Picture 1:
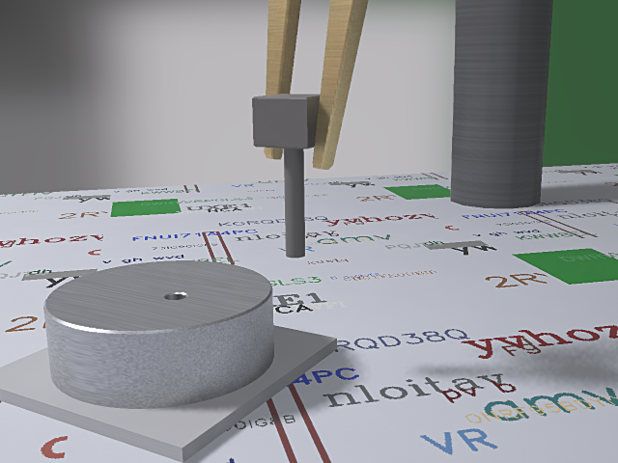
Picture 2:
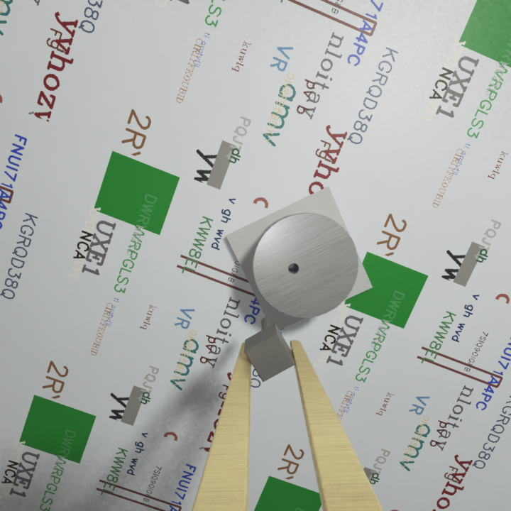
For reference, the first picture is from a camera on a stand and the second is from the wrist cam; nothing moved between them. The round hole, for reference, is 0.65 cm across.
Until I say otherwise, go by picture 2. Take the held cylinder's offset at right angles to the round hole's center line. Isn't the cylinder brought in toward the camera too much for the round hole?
No

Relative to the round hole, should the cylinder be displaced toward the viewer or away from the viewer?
Toward the viewer

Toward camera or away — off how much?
23.4 mm away from the camera.

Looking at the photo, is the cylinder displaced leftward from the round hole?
Yes

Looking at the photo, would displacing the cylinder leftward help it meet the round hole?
No

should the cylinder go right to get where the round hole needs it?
yes
